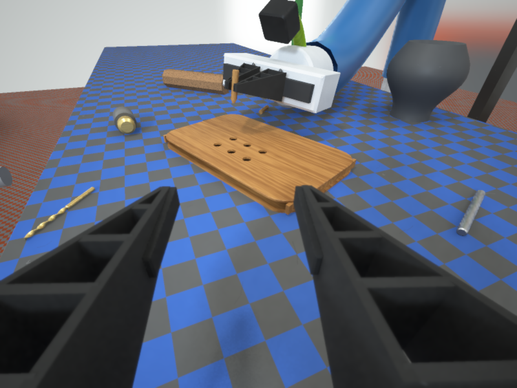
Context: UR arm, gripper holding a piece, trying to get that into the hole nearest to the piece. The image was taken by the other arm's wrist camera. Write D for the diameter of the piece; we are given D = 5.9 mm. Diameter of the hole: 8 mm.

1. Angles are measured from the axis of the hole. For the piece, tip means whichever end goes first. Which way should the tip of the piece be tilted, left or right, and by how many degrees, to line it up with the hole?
Right, 6 degrees
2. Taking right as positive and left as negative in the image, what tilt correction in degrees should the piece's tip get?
6°
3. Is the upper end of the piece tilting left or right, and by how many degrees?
Right, 6 degrees
